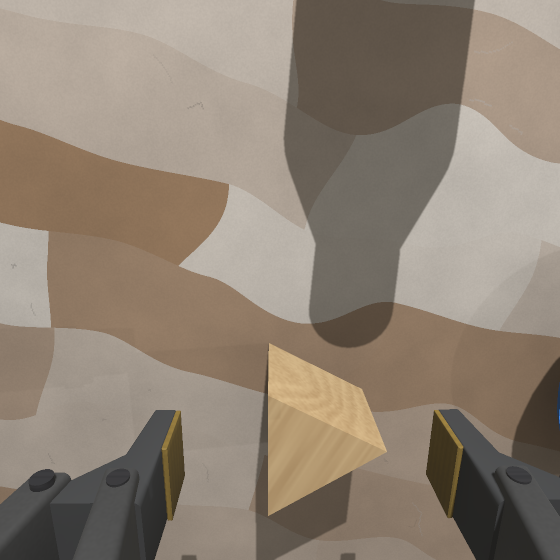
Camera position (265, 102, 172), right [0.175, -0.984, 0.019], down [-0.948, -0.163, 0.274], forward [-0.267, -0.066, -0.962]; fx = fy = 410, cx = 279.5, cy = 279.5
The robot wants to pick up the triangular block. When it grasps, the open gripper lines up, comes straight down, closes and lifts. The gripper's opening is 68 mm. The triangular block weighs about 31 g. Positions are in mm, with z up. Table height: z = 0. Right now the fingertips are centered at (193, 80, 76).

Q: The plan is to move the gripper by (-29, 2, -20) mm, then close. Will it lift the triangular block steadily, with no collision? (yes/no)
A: no
